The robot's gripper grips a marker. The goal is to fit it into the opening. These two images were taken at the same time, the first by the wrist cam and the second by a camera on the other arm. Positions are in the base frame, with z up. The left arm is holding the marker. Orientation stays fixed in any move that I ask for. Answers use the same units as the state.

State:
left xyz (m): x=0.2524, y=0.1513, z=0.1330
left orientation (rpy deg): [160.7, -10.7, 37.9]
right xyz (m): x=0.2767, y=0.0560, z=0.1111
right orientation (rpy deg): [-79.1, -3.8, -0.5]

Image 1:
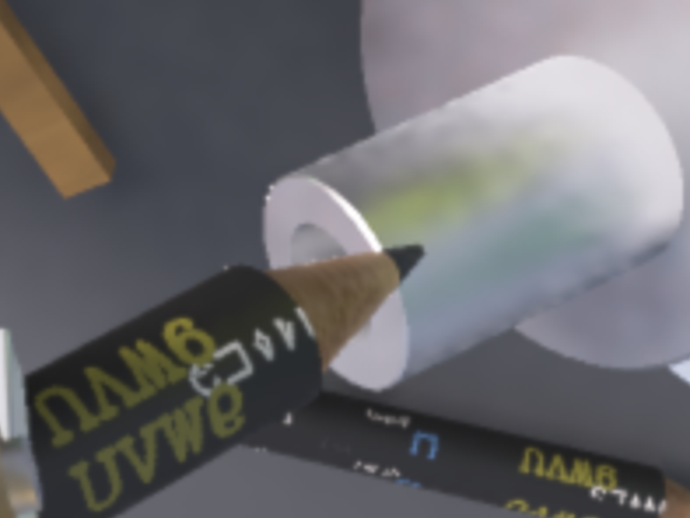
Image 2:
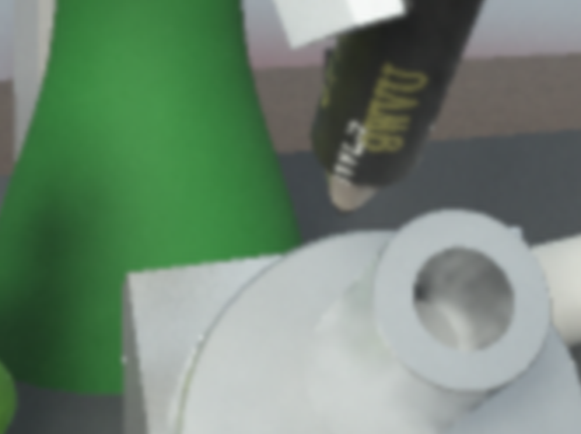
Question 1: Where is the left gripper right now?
x=0.2524, y=0.1513, z=0.1330
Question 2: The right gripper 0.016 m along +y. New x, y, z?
x=0.2767, y=0.0720, z=0.1111
